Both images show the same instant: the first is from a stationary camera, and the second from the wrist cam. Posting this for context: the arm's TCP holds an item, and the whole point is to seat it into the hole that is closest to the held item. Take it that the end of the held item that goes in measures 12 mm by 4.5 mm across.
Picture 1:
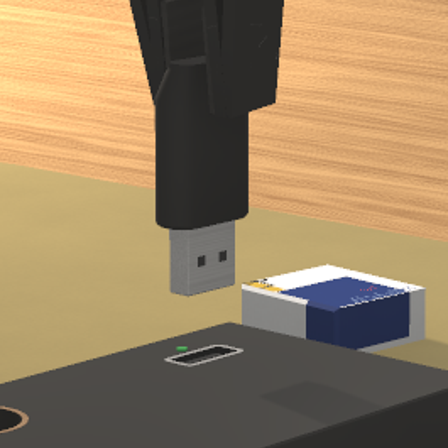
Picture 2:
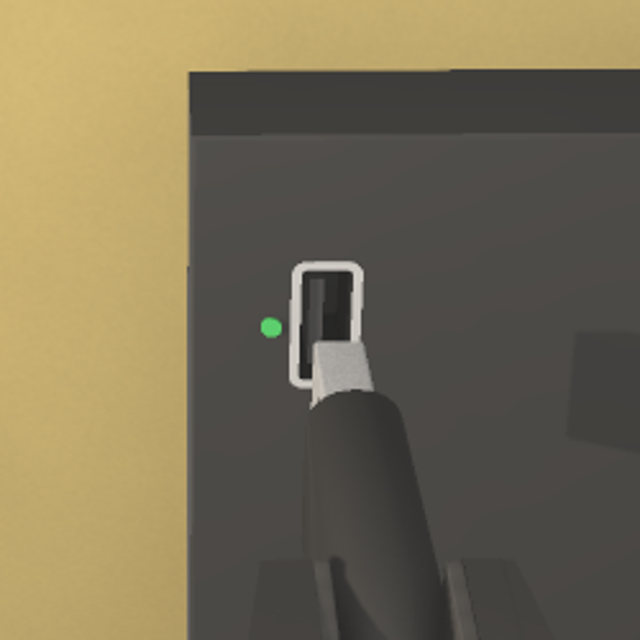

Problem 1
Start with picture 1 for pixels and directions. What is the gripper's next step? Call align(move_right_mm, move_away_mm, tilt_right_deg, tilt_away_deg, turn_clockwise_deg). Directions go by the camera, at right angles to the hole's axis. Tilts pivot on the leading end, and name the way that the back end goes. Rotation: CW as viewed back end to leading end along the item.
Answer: align(0.1, -0.1, 0, 0, 0)
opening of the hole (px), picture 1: x=204, y=355
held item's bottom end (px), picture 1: x=202, y=288
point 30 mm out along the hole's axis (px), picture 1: x=202, y=185
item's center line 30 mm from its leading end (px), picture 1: x=201, y=117
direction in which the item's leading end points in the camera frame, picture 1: [-0.02, 0.97, 0.25]
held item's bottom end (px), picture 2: x=336, y=397
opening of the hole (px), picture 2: x=325, y=325
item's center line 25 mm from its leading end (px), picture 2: x=369, y=585
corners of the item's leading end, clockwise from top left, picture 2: x=313, y=340, x=363, y=340, x=358, y=451, x=309, y=452
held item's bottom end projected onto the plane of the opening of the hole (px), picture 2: x=323, y=325
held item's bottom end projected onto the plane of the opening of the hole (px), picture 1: x=203, y=355
